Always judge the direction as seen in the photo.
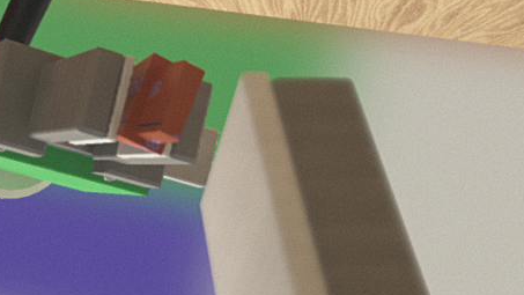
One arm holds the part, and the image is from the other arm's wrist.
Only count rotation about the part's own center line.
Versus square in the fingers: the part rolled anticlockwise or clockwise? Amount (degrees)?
clockwise, 9°

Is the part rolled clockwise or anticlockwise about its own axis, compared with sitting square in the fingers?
clockwise
